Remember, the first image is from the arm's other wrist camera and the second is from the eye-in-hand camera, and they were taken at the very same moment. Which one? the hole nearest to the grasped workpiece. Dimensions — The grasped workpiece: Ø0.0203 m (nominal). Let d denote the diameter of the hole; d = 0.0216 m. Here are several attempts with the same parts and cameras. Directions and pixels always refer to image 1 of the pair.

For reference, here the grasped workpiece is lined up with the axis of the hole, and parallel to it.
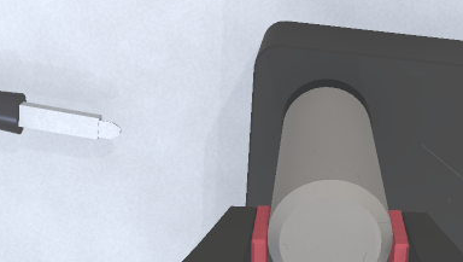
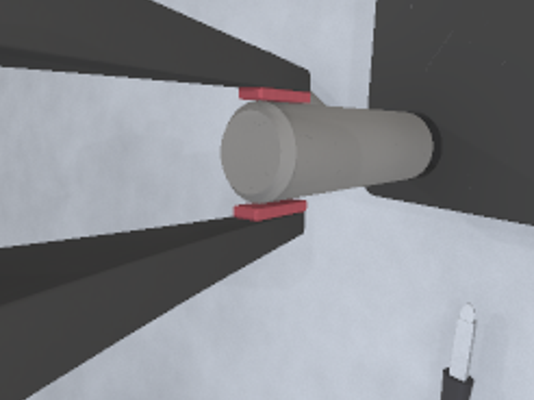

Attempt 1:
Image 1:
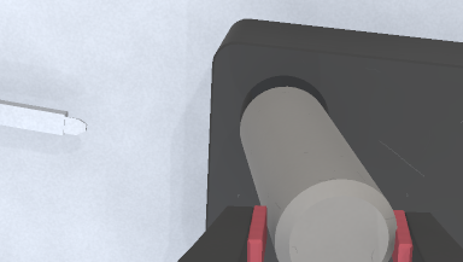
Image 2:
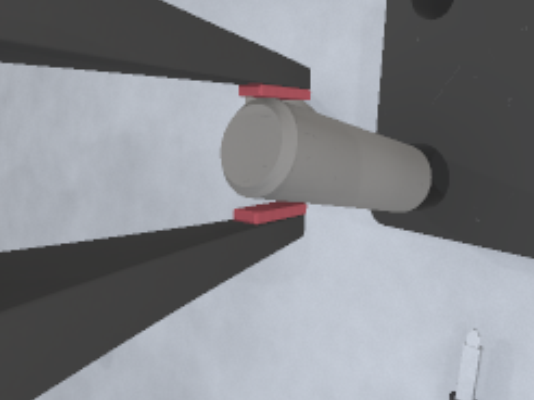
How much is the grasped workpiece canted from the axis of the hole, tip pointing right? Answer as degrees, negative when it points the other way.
-10
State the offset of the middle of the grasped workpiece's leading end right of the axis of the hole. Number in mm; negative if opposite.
-0.1
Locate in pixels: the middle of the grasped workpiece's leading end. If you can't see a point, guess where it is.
x=283, y=127
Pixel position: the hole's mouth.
x=285, y=119

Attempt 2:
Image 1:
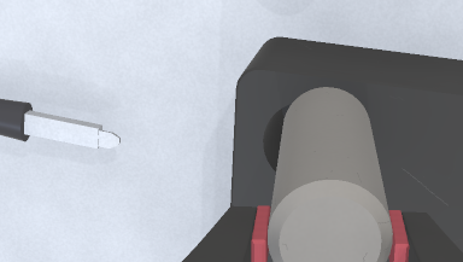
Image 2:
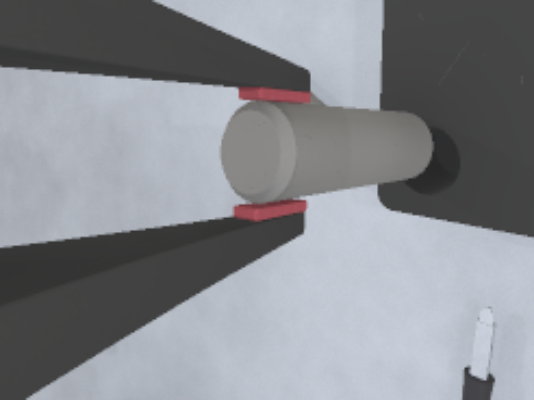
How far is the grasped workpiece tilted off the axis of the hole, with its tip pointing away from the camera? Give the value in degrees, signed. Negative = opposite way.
3
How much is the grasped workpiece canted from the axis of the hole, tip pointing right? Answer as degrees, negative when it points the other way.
-5
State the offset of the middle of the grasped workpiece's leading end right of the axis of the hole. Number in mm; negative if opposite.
3.2
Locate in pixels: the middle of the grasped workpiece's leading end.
x=326, y=127
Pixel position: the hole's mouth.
x=307, y=145

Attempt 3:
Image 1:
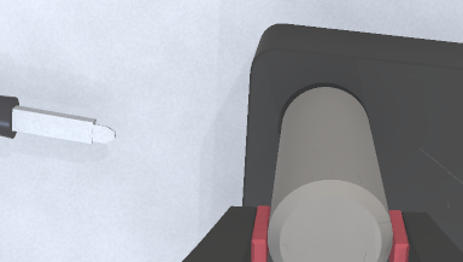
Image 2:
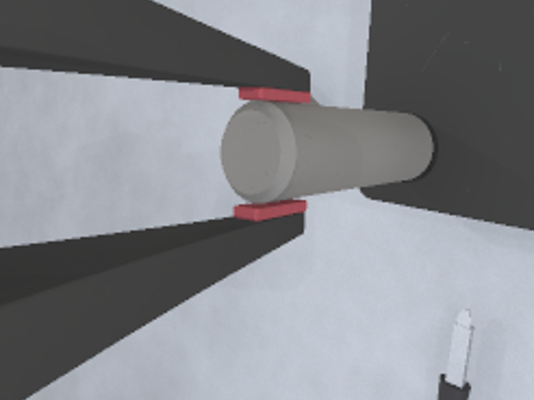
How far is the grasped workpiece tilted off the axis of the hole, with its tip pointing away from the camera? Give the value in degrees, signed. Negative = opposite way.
0
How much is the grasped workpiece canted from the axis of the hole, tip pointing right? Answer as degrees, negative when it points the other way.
0
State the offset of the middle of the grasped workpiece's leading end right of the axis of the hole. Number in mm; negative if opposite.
0.3
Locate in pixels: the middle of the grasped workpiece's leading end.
x=325, y=127
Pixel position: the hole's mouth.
x=324, y=128
